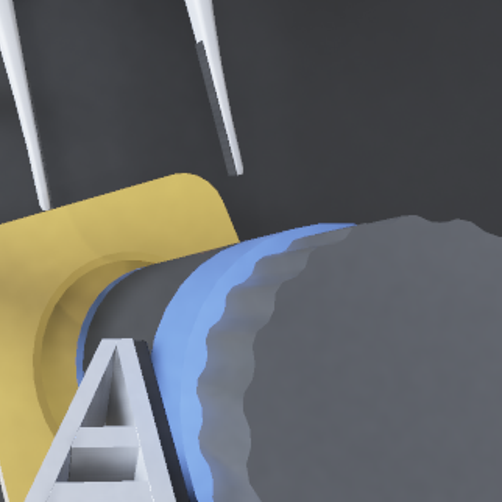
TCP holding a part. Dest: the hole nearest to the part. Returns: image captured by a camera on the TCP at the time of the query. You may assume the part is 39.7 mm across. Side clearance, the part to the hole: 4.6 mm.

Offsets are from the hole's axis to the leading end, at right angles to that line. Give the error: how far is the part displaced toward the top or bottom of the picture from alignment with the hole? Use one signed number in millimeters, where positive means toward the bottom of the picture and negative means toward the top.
-1.7 mm
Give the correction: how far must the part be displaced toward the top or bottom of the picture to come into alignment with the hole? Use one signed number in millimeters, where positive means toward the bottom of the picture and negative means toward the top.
+1.7 mm
